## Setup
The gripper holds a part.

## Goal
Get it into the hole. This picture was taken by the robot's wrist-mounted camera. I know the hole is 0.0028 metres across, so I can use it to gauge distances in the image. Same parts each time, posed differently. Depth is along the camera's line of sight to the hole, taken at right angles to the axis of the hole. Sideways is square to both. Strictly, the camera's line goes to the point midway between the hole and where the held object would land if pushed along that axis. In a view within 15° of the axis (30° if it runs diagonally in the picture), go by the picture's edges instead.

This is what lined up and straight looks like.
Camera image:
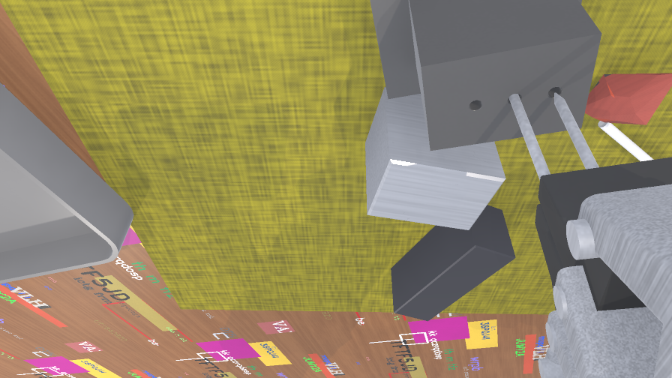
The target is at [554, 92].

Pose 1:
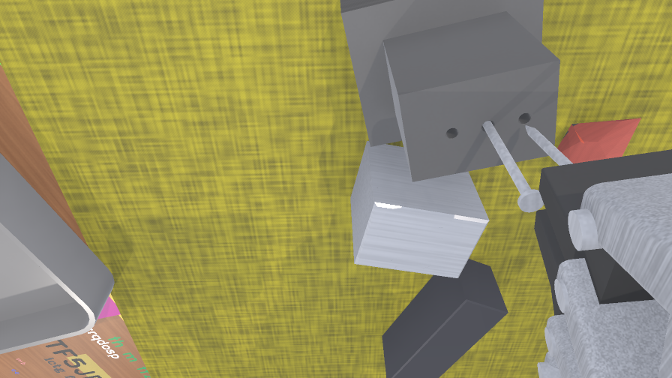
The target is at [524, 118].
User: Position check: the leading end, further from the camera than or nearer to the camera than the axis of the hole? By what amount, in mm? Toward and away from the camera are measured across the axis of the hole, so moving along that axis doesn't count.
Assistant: 1 mm further
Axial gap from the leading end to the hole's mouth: 2 mm

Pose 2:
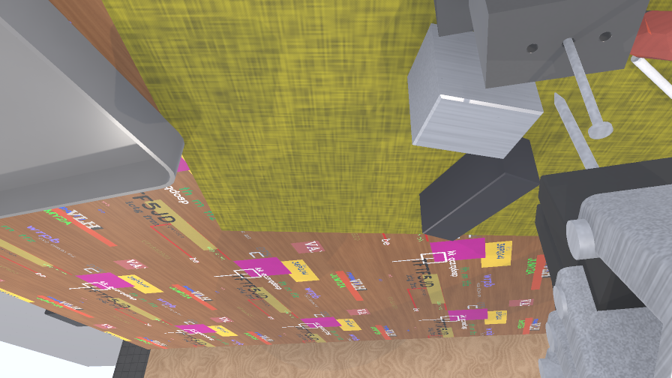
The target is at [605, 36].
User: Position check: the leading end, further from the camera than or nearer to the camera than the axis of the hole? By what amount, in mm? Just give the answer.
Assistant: 12 mm nearer
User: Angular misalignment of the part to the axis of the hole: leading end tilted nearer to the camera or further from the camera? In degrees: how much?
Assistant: 7 deg further
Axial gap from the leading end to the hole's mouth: 21 mm

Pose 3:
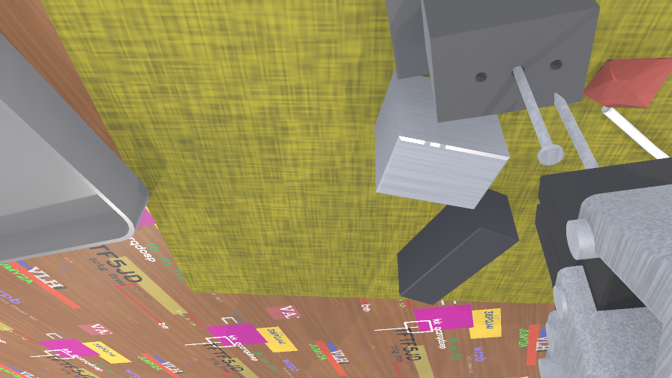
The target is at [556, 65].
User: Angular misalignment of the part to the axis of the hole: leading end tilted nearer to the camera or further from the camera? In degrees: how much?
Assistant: 1 deg nearer
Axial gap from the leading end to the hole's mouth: 10 mm

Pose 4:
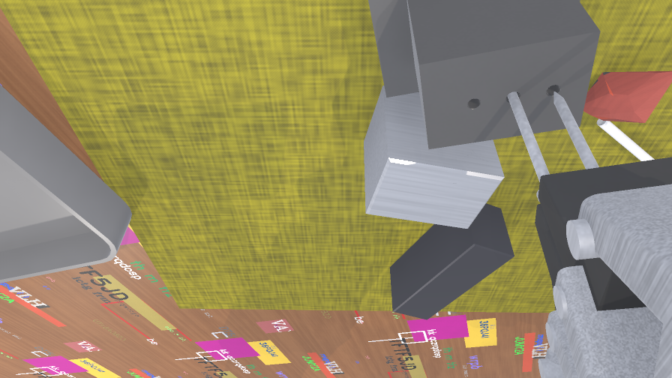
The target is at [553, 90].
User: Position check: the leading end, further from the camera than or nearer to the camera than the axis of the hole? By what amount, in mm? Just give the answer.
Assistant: 0 mm
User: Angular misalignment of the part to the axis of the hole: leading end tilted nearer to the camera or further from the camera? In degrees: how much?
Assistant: 0 deg
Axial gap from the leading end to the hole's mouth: 0 mm
